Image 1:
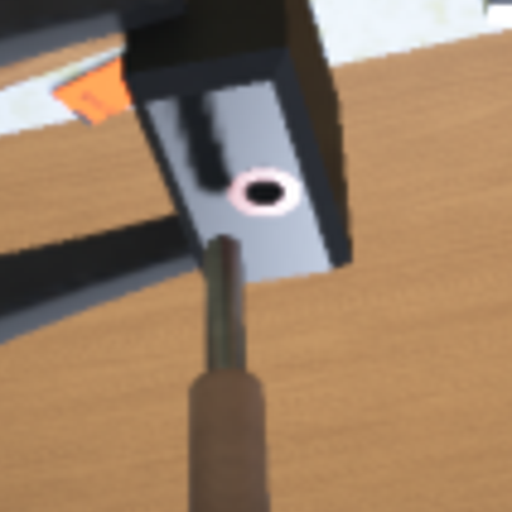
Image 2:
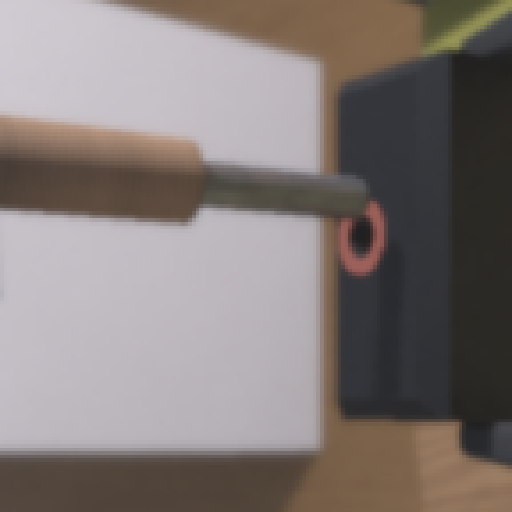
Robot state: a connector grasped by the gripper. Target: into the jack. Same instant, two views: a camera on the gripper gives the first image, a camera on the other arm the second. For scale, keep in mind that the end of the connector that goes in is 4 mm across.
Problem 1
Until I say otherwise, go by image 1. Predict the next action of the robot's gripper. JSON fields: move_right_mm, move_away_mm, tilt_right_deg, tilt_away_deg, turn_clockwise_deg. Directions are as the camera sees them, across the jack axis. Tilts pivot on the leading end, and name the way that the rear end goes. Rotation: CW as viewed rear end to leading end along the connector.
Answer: {"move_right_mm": 4.4, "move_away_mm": -3.7, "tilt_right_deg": -1, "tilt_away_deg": 2, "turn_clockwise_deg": 0}
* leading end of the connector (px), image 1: [223, 243]
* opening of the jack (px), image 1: [264, 192]
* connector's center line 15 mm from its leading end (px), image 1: [226, 364]
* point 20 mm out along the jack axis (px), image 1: [268, 354]
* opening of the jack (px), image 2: [361, 236]
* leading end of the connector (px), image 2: [361, 200]
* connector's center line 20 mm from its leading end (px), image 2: [163, 179]
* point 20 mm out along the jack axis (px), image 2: [179, 215]
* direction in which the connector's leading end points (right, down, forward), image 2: [0.75, -0.02, 0.66]
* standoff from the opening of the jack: 3.8 mm
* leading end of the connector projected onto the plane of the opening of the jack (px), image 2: [393, 204]
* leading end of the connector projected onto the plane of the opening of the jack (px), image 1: [223, 215]
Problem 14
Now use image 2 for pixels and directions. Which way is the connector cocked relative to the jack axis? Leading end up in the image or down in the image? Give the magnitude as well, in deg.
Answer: 2° up
